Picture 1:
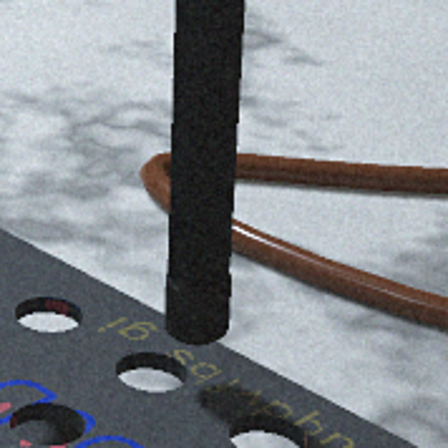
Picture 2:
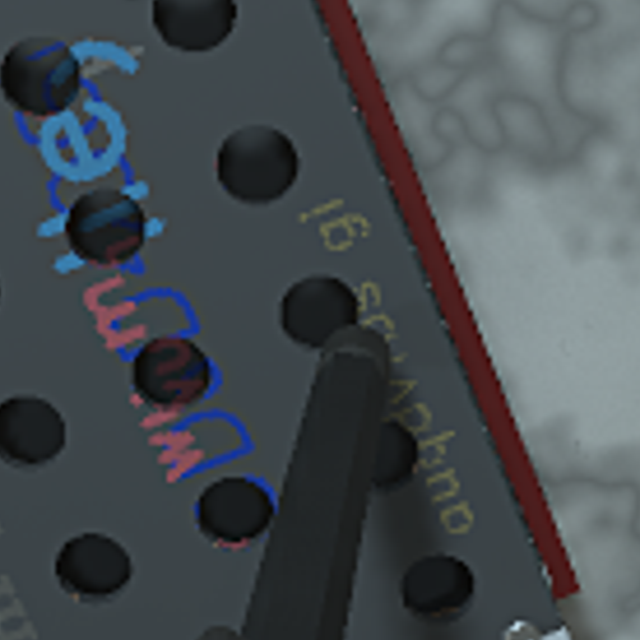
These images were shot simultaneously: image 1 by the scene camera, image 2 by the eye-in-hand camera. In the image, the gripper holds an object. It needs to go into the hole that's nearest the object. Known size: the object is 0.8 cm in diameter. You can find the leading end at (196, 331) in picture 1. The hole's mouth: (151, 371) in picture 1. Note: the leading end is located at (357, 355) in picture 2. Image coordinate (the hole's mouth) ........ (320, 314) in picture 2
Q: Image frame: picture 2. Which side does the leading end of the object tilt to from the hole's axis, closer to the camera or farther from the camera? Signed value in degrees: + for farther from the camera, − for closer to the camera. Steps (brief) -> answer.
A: Leading end at (357, 355)
50 mm back along its center line: (313, 546)
If it were straight, that would be at (377, 519)
The difference has a component of 23.1 px farther from the camera
At about 10.78 px/mm, that's 23.1 / 10.78 = 2.1 mm
Its rear end leans asin(2.1 / 50) = 2° that way, so its leading end points closer to the camera
Final answer: -2

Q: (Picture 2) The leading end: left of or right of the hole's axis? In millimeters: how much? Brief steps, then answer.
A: Leading end at (357, 355), hole at (320, 314)
Gap along the axis ≈ 7.0 mm
Pushed straight in, it lands at (355, 338)
Its miss has a component of 33.1 px right
Scale that way ≈ 8.59 px/mm
Offset = 33.1 / 8.59 = 3.9 mm
Final answer: 3.9 mm right

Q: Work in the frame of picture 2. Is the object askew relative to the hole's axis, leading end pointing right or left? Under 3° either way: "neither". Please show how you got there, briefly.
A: Leading end at (357, 355)
50 mm back along its center line: (313, 546)
If it were straight, that would be at (377, 519)
The difference has a component of 66.6 px left
At about 11.64 px/mm, that's 66.6 / 11.64 = 5.7 mm
Its rear end leans asin(5.7 / 50) = 7° that way, so its leading end points right
Final answer: Right
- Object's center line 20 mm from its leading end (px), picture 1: (202, 196)
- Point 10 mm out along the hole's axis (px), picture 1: (159, 305)
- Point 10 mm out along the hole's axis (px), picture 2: (321, 338)
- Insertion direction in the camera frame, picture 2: [-0.11, -0.28, 0.95]
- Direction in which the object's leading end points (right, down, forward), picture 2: [0.00, -0.33, 0.94]
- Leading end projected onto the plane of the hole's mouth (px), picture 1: (190, 378)
